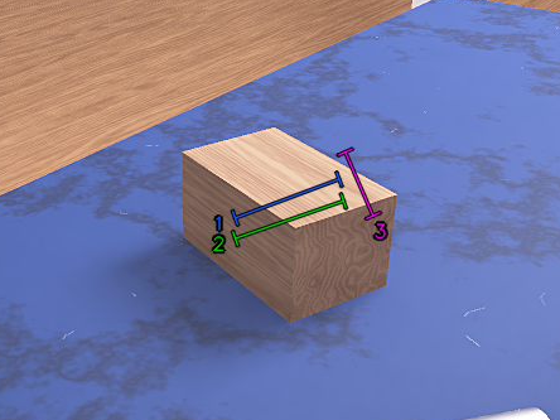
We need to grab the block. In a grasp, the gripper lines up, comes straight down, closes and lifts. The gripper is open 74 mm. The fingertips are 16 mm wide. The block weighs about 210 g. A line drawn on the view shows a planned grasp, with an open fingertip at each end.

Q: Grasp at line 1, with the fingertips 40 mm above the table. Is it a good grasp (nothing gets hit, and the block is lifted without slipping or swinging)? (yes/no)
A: yes
